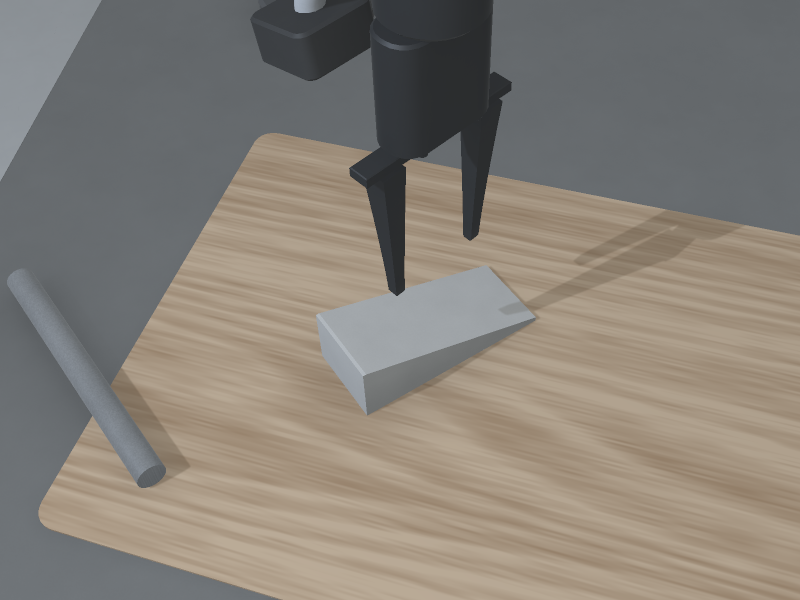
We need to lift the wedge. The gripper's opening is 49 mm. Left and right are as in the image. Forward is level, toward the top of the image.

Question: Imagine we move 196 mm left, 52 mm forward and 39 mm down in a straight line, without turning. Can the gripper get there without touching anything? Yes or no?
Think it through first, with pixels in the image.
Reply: Path of the gripper's tip: (434, 263) to (103, 247)
Height above the table: 67 mm to 28 mm
Nothing is in the way.
Answer: Yes
